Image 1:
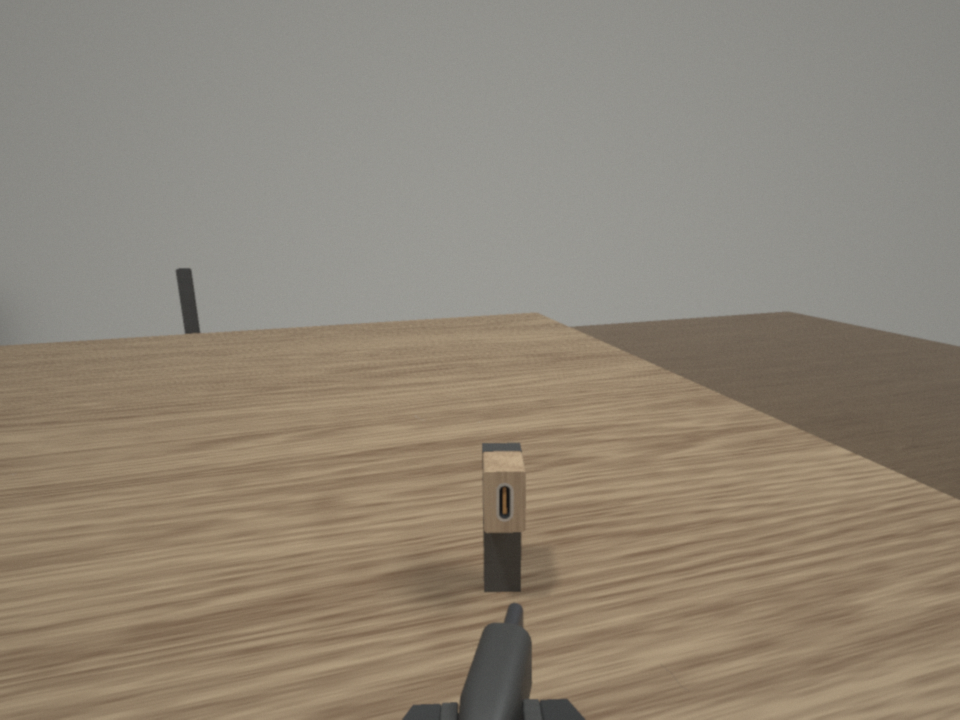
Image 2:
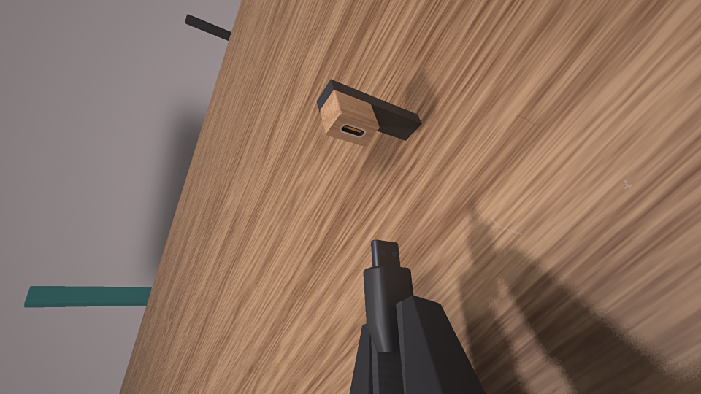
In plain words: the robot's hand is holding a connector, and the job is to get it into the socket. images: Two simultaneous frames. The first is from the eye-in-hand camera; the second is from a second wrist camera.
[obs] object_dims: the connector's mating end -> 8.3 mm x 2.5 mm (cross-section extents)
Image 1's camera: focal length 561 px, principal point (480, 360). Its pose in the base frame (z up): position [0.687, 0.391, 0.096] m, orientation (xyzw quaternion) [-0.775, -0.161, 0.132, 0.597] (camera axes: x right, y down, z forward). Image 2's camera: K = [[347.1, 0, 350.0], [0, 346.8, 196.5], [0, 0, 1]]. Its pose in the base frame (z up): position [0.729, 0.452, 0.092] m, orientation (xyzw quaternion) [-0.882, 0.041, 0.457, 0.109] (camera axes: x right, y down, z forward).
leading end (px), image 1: (516, 624)
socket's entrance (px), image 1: (504, 502)
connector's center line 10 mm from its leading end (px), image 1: (503, 671)
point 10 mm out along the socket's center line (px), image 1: (507, 526)
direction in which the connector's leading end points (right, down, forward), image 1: [0.24, -0.22, 0.95]
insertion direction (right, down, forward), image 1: [-0.02, -0.25, 0.97]
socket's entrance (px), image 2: (353, 130)
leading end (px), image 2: (384, 242)
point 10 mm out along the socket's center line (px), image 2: (360, 153)
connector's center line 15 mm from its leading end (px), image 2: (390, 302)
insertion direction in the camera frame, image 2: [-0.22, -0.81, 0.54]
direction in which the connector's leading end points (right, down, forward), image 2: [-0.05, -0.92, 0.39]
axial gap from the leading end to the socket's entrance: 40 mm
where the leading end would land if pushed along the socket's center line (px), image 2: (350, 131)
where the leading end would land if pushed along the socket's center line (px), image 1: (502, 499)

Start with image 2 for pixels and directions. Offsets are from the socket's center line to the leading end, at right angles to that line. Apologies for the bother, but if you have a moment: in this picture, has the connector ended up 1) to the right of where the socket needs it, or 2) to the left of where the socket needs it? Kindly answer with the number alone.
2

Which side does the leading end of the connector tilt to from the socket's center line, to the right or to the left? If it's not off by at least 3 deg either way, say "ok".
right

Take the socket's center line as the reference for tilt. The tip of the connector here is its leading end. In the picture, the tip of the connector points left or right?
right

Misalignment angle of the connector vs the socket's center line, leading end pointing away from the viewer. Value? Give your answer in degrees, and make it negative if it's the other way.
-9

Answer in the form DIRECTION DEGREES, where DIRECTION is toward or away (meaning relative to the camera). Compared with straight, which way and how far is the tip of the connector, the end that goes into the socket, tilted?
toward 9
